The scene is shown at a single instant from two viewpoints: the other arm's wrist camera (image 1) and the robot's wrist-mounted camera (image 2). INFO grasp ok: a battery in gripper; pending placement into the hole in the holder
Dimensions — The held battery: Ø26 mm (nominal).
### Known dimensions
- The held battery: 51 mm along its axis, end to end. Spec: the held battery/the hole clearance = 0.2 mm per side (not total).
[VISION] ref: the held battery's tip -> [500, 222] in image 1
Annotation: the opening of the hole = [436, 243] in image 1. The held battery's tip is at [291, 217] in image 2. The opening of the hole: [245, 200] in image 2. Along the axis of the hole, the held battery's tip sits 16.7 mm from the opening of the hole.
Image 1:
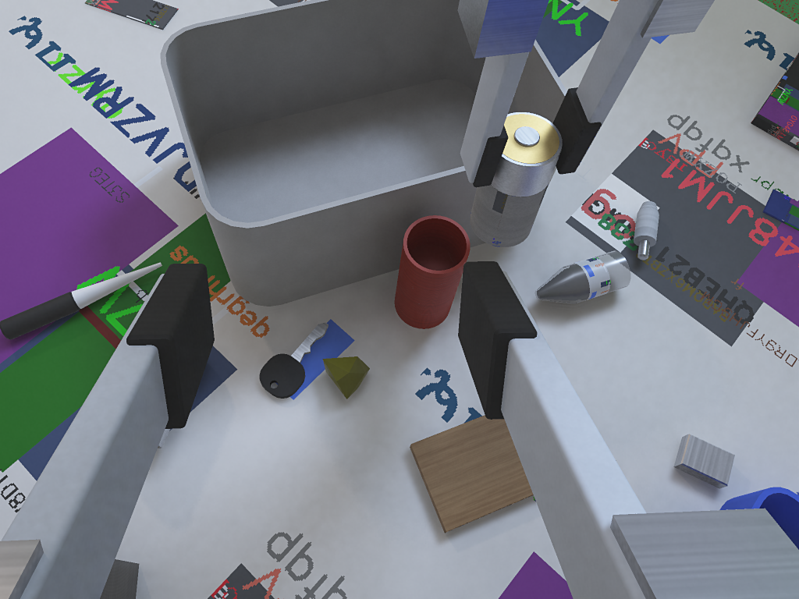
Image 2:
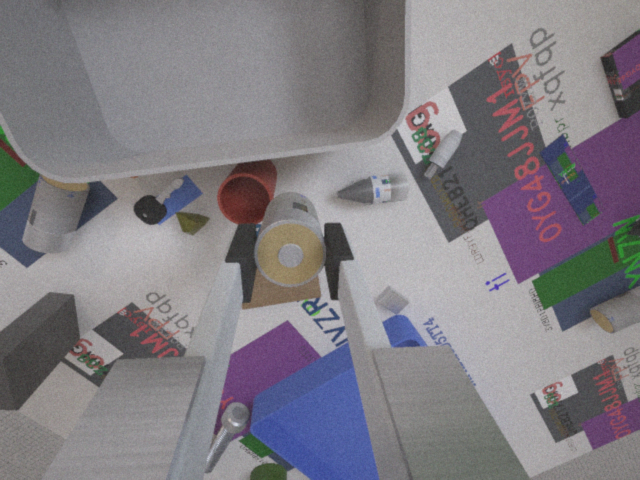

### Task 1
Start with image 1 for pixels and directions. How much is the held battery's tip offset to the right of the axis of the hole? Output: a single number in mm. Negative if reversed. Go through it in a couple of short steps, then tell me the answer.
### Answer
Leading end at [500, 222], hole at [436, 243]
Gap along the axis ≈ 16.7 mm
Pushed straight in, it lands at [492, 242]
Its miss has a component of 52.6 px to the right
Scale that way ≈ 2.27 px/mm
Offset = 52.6 / 2.27 = 23.2 mm
So: 23.2
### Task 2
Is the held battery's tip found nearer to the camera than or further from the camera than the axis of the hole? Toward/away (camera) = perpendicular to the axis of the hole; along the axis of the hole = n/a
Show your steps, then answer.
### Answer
Image 1: leading end at [500, 222], hole at [436, 243]
Image 2: leading end at [291, 217], hole at [245, 200]
Let g be the gap along the axis, d the offset away from image 1's camera, and s the offset to the right in image 1
s ≈ 23.2 mm
In image 1 it looks 15.0 mm out along the axis: 0.51 g + 0.86 d - 0.07 s = 15.0
In image 2 it looks -1.7 mm out along the axis: 0.32 g - 0.94 d + 0.08 s = -1.7
Solving: g = 16.7 mm, d = 9.5 mm
So: Further
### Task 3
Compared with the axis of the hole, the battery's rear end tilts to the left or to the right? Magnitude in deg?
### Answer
Left, 3°
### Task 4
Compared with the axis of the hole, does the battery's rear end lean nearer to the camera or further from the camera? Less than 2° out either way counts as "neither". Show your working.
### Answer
If it were straight, the battery would be seen about 34° from end-on
It's seen about 38° from end-on
Its rear end leans 38 - 34 = 4° further from the camera, so its leading end points nearer to the camera
So: Further
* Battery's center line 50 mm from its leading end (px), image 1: [526, 138]
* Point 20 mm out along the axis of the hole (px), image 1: [442, 219]
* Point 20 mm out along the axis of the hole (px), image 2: [239, 212]
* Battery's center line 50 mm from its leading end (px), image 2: [290, 254]
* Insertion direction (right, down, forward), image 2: [-0.08, -0.41, 0.91]
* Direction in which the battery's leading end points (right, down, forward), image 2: [-0.08, -0.34, 0.94]
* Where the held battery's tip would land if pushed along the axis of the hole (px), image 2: [291, 207]
